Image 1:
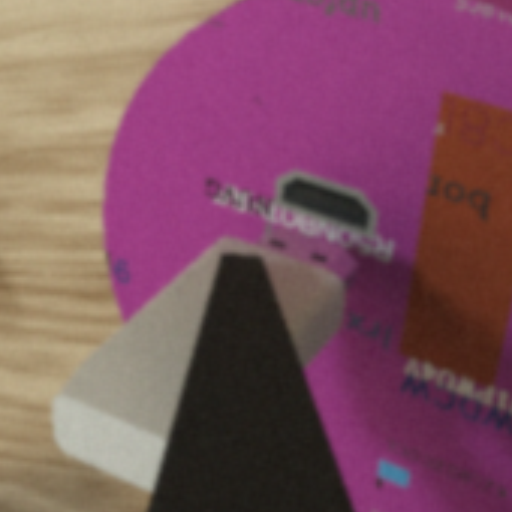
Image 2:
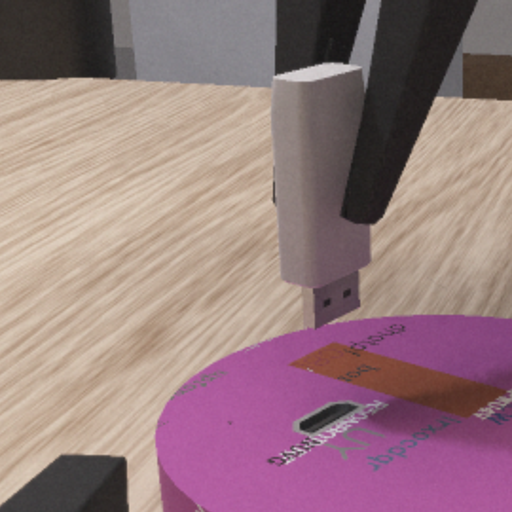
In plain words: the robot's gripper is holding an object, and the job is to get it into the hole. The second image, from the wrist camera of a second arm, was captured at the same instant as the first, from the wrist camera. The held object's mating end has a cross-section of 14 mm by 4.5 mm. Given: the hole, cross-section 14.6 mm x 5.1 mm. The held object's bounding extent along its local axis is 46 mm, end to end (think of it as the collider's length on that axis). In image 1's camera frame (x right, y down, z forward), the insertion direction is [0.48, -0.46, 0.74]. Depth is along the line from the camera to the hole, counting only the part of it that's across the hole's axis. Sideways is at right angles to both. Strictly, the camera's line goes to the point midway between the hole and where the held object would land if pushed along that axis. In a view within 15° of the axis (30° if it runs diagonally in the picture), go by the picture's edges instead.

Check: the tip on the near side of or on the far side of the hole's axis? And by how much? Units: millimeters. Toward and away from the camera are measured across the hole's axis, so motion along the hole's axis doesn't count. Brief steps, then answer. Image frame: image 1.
Image 1: tip at (311, 250), hole at (325, 201)
Image 2: tip at (328, 316), hole at (326, 417)
Let g be the gap along the axis, d the offset away from image 1's camera, and s the offset to the right in image 1
s ≈ 3.4 mm
In image 1 it looks 6.0 mm out along the axis: 0.62 g + 0.79 d - 0.01 s = 6.0
In image 2 it looks 19.3 mm out along the axis: 0.9 g - 0.41 d + 0.14 s = 19.3
Solving: g = 18.0 mm, d = -6.5 mm
Answer: 6.5 mm to the near side
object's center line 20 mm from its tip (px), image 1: (238, 325)
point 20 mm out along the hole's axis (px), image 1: (262, 264)
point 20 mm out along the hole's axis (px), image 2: (322, 320)
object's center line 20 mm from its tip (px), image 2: (324, 215)
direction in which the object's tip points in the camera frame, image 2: [0.00, 0.89, 0.45]
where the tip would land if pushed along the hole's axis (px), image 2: (332, 401)
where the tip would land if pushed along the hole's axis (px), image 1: (366, 193)
